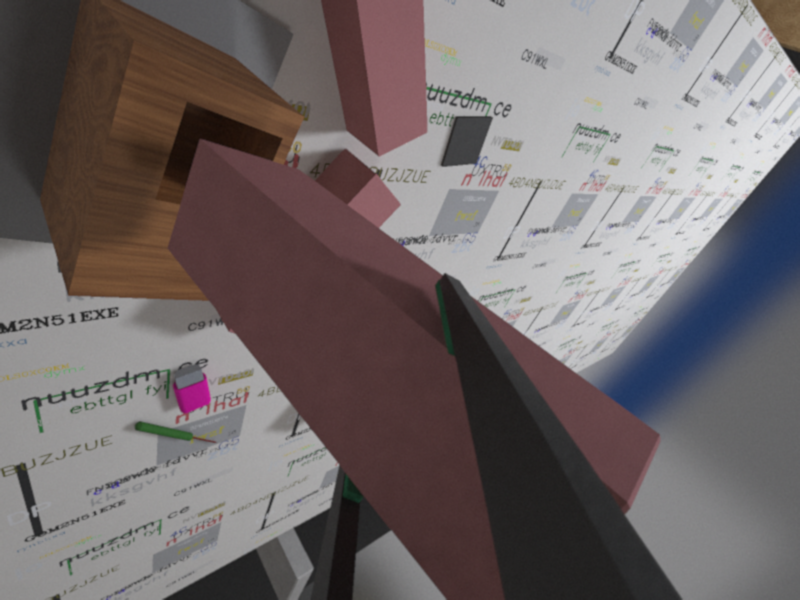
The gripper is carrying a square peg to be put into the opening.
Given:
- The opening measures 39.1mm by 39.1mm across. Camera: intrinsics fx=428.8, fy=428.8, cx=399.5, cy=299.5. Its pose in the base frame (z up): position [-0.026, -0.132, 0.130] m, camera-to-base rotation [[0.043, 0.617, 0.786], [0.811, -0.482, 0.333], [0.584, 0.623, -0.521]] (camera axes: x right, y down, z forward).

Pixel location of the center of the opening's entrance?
(221, 167)
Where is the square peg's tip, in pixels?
(235, 205)
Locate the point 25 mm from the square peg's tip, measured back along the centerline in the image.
(271, 238)
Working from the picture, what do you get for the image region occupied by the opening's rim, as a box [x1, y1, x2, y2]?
[155, 101, 282, 218]
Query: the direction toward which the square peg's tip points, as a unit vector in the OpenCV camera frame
[-0.66, -0.55, 0.50]
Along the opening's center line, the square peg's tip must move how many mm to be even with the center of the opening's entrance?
26.3 mm
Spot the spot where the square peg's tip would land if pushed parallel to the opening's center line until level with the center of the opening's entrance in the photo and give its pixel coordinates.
(210, 171)
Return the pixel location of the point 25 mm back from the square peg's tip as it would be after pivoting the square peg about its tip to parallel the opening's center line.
(264, 243)
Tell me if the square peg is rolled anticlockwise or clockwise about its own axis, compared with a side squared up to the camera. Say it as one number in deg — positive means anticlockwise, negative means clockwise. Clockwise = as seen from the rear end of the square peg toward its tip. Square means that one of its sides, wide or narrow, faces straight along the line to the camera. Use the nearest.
29
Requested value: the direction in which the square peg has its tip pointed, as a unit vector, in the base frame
[0.02, -0.10, -0.99]
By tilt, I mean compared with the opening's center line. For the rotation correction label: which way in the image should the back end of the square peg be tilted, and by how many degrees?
Left, 6°
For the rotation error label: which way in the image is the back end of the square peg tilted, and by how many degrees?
Right, 6°
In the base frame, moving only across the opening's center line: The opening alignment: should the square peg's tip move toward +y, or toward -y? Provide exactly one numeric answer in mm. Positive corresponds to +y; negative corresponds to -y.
4.8
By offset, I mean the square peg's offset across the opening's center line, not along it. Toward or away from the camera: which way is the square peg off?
Toward the camera
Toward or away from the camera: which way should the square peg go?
Away from the camera
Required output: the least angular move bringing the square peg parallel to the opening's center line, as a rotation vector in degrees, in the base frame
[6, 1, 0]
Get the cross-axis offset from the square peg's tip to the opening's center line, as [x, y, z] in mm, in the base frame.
[0.3, 4.8, 0.0]
